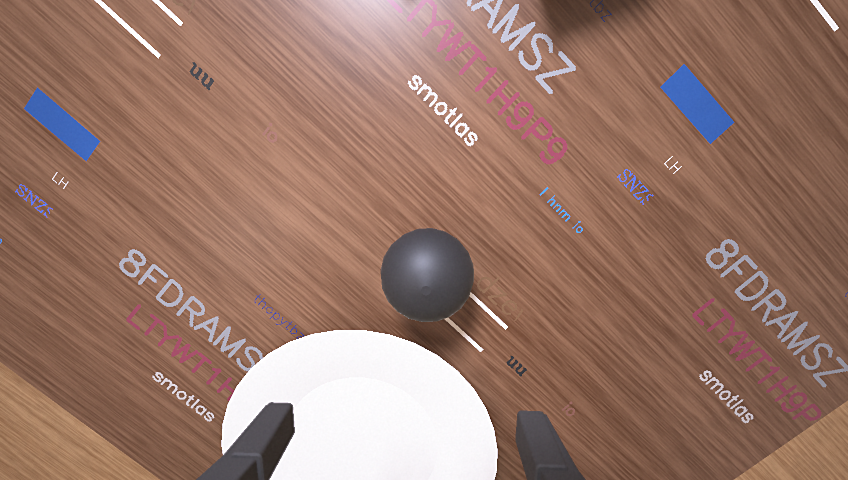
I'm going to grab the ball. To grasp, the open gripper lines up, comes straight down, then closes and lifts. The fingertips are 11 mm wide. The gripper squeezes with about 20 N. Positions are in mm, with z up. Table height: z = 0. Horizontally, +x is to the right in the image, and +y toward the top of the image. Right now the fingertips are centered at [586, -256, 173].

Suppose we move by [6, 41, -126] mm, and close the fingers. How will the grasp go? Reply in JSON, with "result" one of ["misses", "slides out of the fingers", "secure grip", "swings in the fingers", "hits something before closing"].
{"result": "slides out of the fingers"}
